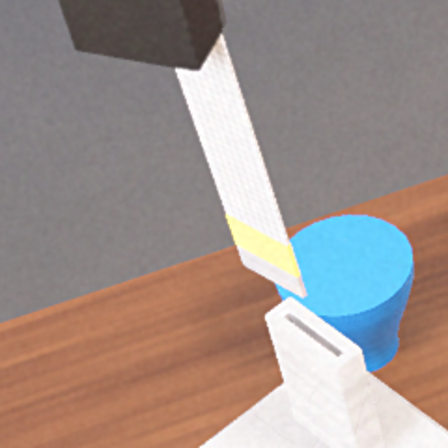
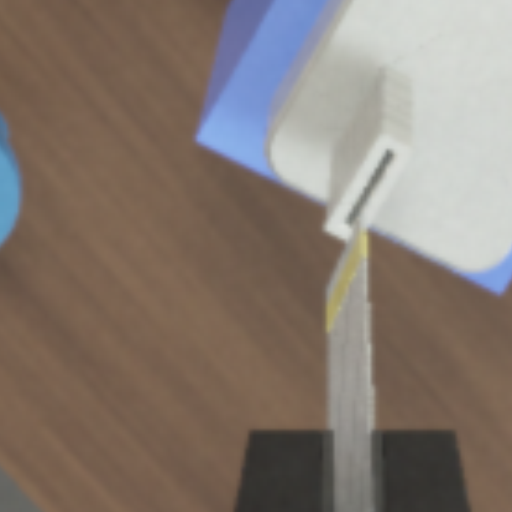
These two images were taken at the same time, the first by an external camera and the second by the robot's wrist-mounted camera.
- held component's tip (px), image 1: x=275, y=279
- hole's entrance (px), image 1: x=312, y=332
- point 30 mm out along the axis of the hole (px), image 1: x=269, y=167
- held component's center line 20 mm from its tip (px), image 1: x=239, y=173
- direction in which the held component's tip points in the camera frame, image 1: [0.06, 0.65, 0.76]
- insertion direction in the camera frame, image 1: [0.04, 0.68, 0.74]
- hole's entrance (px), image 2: x=368, y=189
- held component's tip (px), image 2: x=346, y=252
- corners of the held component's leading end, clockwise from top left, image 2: x=360, y=213, x=365, y=215, x=332, y=291, x=326, y=289
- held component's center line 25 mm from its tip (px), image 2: x=348, y=364
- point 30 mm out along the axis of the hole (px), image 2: x=363, y=312
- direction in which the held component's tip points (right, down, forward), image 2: [-0.01, -0.33, 0.94]
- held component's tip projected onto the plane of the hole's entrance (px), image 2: x=347, y=227
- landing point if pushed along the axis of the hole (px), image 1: x=284, y=312

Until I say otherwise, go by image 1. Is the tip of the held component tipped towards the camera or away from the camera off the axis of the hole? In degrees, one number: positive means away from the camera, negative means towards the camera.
1.5

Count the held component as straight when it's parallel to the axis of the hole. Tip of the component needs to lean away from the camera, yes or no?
No

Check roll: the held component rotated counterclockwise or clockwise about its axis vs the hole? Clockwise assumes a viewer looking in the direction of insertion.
counterclockwise

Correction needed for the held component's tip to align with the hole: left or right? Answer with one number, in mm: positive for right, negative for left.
2.9

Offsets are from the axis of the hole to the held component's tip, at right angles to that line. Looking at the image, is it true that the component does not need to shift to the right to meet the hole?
No

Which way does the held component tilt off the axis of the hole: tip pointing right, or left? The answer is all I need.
right

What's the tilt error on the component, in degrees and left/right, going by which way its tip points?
2.1° right

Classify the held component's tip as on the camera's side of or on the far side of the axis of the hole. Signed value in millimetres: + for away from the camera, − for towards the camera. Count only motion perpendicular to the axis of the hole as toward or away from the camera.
4.8

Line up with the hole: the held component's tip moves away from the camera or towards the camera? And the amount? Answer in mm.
4.8 mm towards

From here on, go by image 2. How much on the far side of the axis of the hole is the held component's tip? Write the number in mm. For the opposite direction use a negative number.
5.1

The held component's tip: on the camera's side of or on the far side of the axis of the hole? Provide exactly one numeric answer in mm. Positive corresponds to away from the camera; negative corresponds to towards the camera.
5.1

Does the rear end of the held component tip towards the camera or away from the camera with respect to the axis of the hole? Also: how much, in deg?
0.9 degrees away
